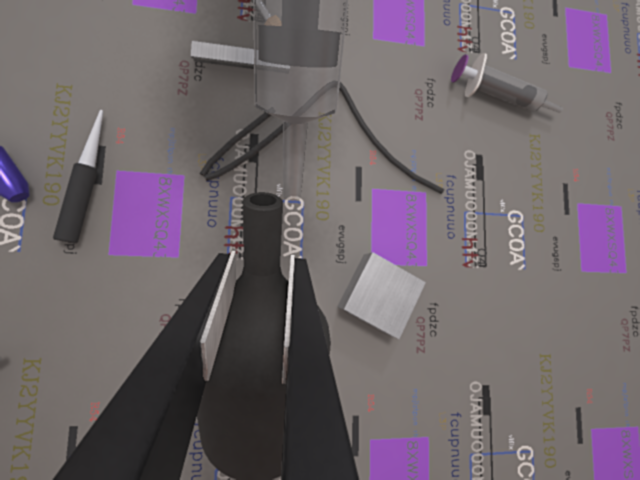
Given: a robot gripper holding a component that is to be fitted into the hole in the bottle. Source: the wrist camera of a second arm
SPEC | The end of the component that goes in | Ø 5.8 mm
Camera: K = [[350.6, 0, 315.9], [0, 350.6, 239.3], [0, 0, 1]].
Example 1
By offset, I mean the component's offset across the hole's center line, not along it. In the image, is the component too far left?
No

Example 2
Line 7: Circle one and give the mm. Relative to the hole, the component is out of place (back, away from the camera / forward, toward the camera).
Back, away from the camera, 2.3 mm

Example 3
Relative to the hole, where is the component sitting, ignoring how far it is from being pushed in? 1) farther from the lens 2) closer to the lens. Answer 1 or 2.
1

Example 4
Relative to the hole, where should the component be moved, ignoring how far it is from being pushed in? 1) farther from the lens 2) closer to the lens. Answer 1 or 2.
2
